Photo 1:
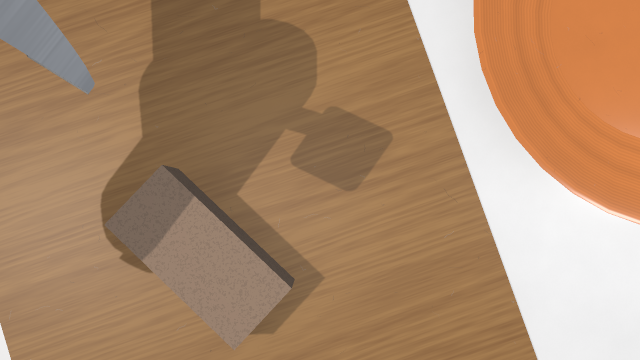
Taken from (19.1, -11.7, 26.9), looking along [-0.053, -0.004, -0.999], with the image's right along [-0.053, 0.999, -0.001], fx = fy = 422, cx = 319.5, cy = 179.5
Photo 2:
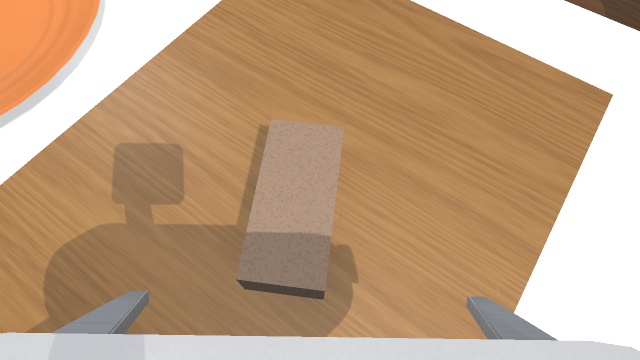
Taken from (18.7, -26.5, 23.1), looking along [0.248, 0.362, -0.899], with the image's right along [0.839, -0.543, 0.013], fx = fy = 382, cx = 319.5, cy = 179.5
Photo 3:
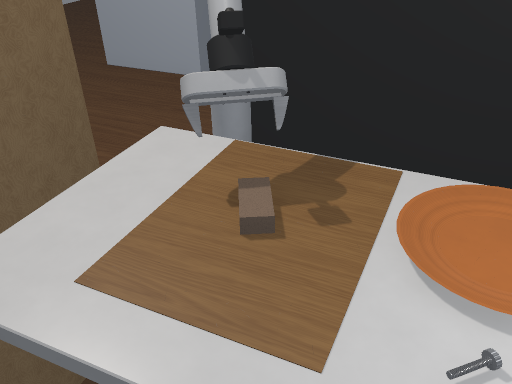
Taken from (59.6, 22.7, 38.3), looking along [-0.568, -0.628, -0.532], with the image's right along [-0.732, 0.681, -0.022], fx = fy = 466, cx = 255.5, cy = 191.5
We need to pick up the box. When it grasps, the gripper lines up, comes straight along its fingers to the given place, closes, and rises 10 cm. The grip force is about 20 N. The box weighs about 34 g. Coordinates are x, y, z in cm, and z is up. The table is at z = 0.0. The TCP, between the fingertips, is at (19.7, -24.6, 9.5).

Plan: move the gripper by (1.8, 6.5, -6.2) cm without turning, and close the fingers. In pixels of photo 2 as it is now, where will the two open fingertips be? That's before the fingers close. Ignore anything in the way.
(178, 195) and (372, 198)

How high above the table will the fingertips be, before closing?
3.4 cm

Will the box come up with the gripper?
No

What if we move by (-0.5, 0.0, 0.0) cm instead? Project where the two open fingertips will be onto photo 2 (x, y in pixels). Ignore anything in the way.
(134, 303) and (455, 308)

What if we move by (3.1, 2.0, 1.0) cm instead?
(200, 194) and (504, 199)

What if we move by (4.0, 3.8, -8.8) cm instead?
(243, 230) and (421, 232)

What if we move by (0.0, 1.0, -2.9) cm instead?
(166, 286) and (425, 290)

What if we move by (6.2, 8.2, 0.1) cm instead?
(208, 63) and (446, 67)

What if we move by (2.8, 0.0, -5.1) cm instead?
(246, 280) and (472, 284)

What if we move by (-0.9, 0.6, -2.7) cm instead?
(148, 305) and (416, 309)
